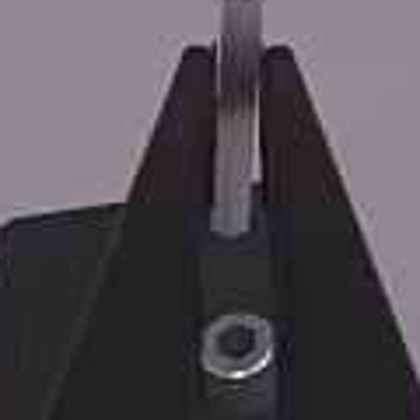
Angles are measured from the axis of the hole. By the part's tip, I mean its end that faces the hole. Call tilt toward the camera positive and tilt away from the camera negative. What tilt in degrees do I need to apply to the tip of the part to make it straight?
-2°
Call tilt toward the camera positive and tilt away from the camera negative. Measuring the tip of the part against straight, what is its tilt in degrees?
+2°
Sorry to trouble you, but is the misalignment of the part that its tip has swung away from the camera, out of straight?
No
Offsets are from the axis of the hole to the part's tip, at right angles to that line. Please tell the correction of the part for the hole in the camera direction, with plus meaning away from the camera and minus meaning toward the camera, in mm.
-5.9 mm
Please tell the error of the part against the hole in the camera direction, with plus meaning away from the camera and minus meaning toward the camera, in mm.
+5.9 mm
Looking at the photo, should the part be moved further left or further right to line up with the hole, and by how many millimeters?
Further left, 1.9 mm
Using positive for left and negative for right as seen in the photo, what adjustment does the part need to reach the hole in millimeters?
+1.9 mm
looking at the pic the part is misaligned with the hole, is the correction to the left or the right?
to the left
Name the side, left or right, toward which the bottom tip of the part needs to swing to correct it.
right
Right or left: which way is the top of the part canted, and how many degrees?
Right, 11 degrees
